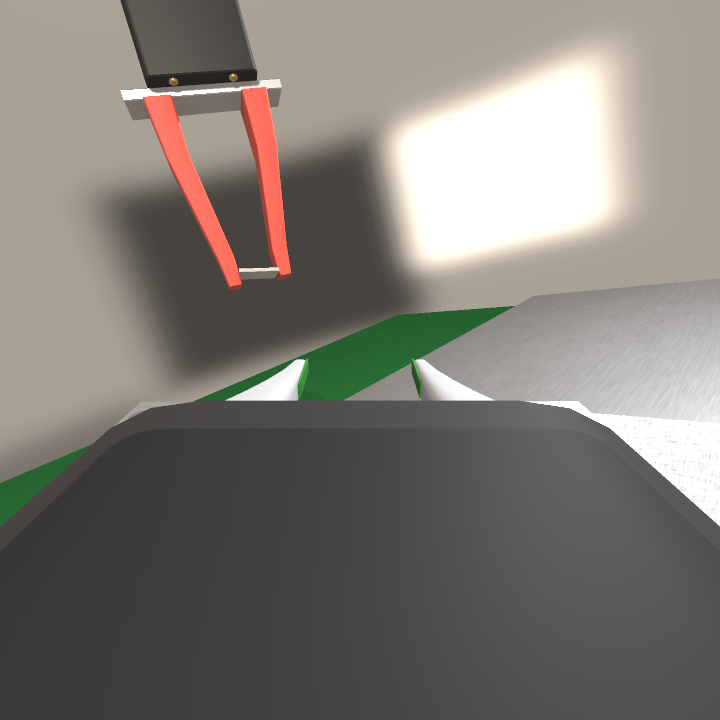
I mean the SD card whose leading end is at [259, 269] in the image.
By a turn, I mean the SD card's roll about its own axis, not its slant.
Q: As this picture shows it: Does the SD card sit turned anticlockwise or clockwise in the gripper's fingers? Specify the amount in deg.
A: Clockwise, 10°
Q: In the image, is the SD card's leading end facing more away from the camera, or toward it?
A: Toward
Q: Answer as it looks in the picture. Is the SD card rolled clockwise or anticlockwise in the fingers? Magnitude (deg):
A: Clockwise, 10°
